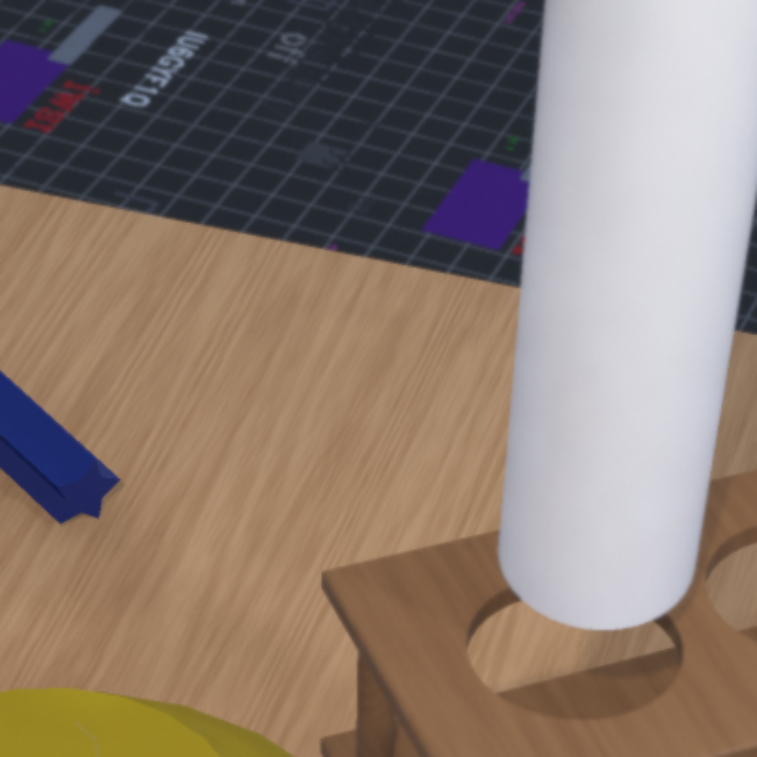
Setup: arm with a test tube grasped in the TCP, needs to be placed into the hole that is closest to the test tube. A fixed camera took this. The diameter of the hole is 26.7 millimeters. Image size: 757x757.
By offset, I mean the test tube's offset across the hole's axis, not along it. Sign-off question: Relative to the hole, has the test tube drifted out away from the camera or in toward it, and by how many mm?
Out away from the camera, 3.8 mm
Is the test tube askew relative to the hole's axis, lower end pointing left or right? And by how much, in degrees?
2° left
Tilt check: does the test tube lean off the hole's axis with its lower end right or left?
left
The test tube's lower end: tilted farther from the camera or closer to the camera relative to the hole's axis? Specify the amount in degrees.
9° farther
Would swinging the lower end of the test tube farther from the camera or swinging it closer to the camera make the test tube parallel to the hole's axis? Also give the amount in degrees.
9° closer
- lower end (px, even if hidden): (596, 559)
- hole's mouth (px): (575, 645)
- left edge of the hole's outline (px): (466, 637)
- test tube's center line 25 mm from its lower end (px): (614, 417)
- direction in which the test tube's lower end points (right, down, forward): [-0.12, 0.63, 0.77]
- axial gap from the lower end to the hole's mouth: 11.0 mm
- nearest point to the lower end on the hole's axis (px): (580, 577)
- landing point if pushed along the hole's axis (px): (590, 626)
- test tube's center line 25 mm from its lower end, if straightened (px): (610, 393)
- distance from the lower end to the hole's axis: 4.2 mm
